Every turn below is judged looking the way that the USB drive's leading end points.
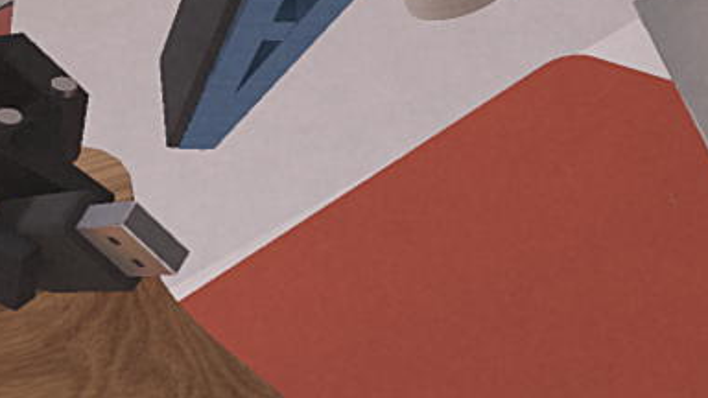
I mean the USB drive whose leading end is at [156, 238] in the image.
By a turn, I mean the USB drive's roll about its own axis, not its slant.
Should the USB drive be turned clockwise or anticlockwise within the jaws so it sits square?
Anticlockwise

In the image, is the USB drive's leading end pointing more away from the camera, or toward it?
Toward

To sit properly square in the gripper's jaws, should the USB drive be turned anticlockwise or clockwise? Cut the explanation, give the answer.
Anticlockwise
